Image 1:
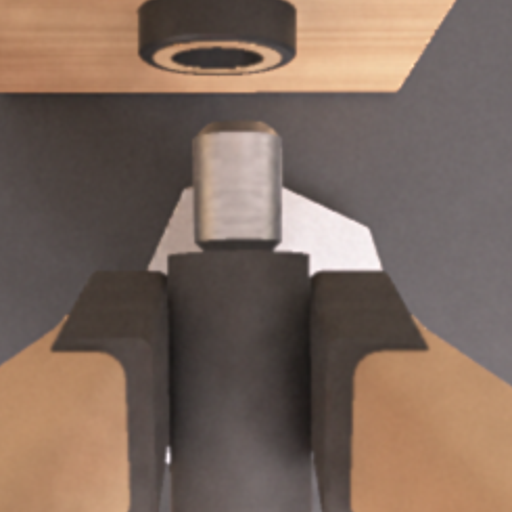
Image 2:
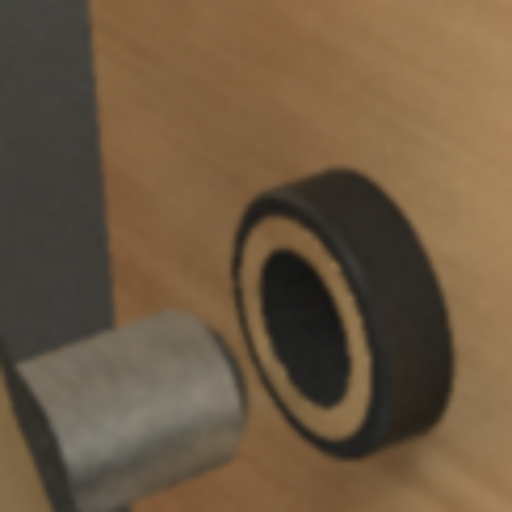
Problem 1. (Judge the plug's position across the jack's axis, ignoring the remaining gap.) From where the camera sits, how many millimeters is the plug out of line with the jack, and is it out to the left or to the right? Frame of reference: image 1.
2.1 mm, to the right
